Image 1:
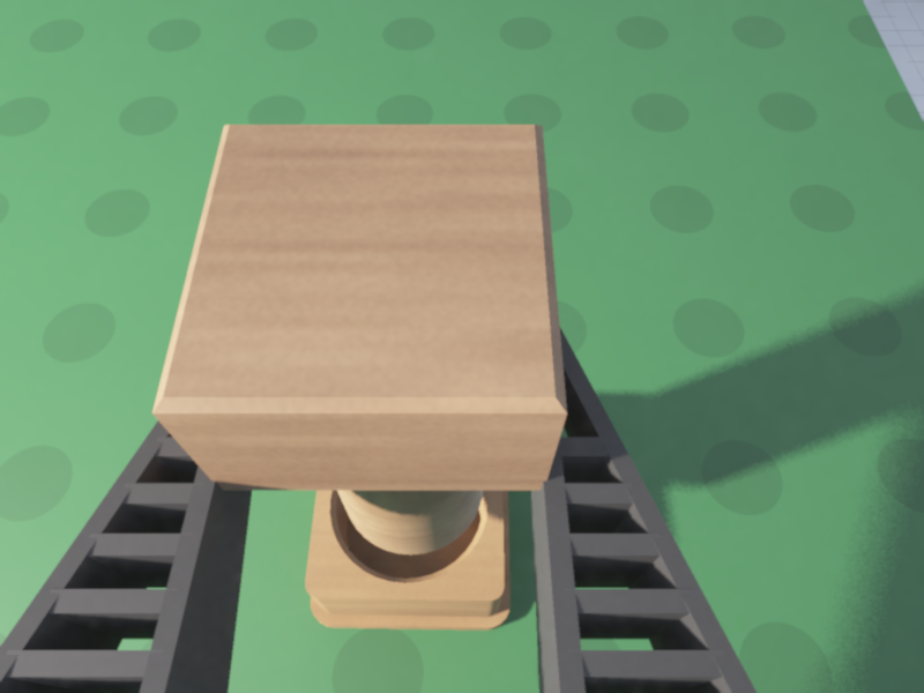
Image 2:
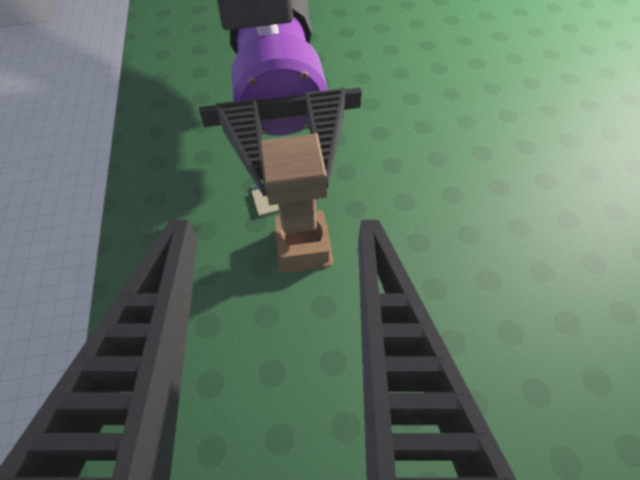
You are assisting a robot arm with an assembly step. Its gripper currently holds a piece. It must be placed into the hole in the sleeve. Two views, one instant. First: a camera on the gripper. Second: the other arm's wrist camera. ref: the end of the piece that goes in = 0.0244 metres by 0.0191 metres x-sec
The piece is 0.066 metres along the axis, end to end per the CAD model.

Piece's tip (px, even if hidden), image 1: [413, 486]
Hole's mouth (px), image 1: [409, 501]
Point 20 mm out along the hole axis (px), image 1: [401, 462]
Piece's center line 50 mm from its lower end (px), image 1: [387, 336]
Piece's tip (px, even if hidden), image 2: [299, 224]
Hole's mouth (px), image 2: [302, 233]
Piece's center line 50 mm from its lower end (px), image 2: [293, 176]
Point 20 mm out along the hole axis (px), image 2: [300, 216]
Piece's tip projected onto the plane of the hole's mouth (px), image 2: [299, 232]
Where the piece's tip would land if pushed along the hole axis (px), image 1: [417, 504]

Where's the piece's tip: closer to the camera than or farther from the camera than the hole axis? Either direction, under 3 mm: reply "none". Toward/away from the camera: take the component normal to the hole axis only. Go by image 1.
none

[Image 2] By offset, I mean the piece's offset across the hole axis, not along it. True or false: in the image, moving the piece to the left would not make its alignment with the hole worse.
False

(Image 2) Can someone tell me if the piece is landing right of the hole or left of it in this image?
It's landing left of it.
